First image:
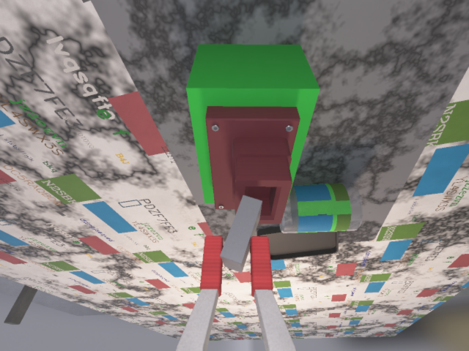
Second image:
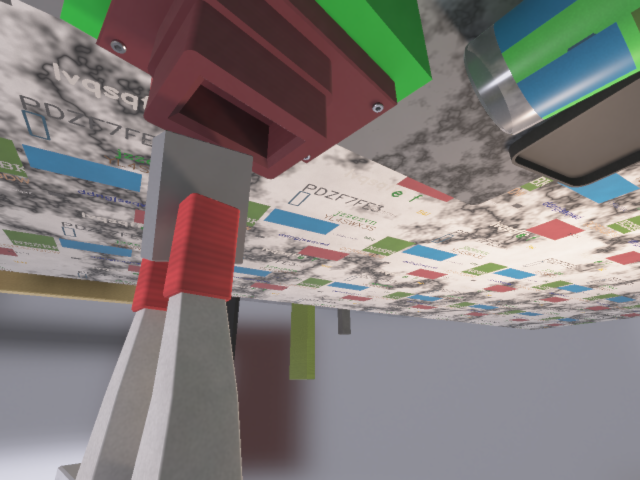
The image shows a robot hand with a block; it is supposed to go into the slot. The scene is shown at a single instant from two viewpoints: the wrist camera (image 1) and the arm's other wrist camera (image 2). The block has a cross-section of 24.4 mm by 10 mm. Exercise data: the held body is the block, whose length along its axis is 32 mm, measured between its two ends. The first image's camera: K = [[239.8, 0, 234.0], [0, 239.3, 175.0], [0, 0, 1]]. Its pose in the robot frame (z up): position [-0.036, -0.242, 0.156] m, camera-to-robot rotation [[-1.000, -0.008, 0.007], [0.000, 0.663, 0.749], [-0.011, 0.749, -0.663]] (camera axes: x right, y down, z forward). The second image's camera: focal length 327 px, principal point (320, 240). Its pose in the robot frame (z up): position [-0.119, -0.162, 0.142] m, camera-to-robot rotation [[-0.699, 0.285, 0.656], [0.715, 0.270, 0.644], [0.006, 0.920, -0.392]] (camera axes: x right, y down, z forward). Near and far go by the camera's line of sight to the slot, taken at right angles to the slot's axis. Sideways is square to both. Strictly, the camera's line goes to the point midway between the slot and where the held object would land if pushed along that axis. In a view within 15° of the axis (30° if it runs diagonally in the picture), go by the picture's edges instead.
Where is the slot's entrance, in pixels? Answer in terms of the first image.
(260, 204)

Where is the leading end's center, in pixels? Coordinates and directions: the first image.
(252, 207)

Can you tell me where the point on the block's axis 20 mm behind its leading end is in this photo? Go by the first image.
(239, 242)

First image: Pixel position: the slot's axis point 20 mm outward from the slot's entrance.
(263, 236)

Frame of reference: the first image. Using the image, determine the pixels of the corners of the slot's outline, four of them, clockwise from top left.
(248, 188), (277, 189), (271, 218), (246, 218)

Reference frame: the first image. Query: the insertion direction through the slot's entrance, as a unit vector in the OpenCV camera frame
[0.01, -0.75, 0.66]

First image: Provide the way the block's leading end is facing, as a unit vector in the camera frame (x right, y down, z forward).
[0.34, -0.81, 0.47]

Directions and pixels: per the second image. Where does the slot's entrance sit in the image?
(240, 130)

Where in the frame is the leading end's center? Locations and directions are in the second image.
(205, 146)

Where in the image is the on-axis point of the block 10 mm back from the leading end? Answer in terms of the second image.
(202, 182)

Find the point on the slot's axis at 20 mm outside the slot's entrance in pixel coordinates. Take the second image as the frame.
(233, 190)

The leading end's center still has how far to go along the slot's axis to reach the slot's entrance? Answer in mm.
6.4 mm

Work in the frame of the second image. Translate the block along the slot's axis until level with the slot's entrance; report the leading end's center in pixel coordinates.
(208, 128)

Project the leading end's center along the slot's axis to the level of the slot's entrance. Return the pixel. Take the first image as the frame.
(251, 197)

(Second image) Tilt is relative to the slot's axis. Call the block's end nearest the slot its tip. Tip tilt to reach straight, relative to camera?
22° away from the camera.

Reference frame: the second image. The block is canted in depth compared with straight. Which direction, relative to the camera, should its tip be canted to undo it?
Away from the camera
